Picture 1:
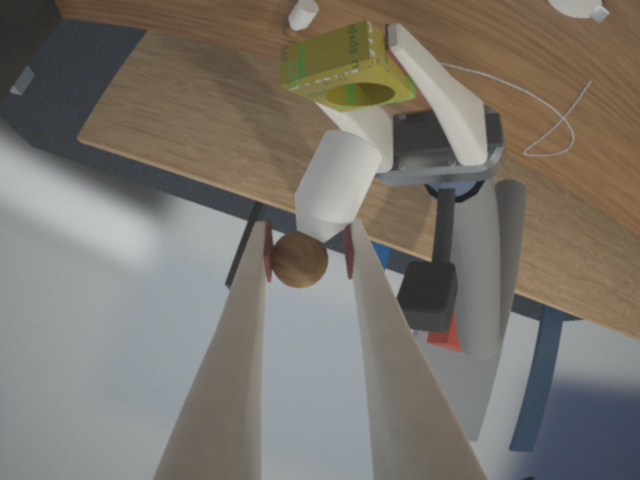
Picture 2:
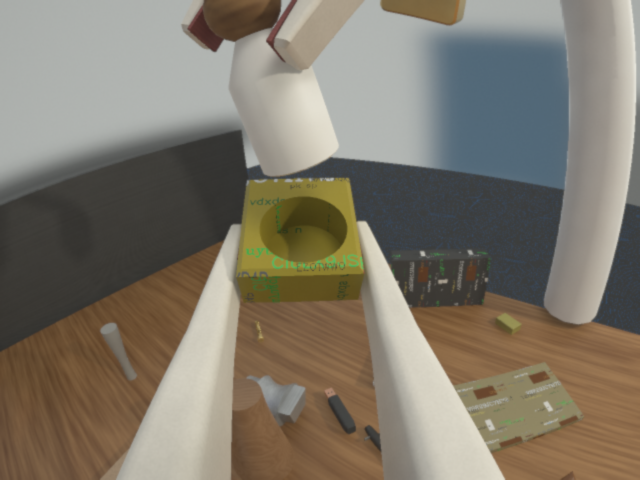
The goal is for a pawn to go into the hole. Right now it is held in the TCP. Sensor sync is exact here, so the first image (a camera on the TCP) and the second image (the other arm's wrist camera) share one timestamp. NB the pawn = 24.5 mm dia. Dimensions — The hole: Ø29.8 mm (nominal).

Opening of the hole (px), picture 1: [360, 95]
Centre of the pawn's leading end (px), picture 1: [353, 145]
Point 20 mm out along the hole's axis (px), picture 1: [362, 140]
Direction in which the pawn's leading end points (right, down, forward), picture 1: [0.43, -0.90, 0.04]
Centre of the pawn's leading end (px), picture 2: [300, 158]
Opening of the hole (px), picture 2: [303, 226]
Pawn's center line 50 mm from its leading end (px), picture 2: [241, 4]
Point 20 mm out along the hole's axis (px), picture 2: [303, 182]
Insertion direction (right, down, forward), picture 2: [-0.02, 0.63, 0.78]
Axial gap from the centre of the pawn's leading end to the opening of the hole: 23 mm
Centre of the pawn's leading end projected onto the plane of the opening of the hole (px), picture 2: [301, 211]
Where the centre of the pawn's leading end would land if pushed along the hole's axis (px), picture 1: [350, 90]
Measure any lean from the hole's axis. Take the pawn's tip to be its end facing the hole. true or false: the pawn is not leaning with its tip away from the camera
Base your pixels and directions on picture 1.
false
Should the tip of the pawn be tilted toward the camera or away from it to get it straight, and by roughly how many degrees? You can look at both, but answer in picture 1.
Toward the camera, 9°
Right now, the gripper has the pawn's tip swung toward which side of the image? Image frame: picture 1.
Right
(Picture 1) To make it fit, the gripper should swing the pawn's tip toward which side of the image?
Left
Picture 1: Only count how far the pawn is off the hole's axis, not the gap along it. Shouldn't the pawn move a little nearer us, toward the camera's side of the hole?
No
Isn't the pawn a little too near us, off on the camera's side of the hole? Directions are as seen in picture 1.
Yes
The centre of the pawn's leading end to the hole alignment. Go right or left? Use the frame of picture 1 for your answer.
Right
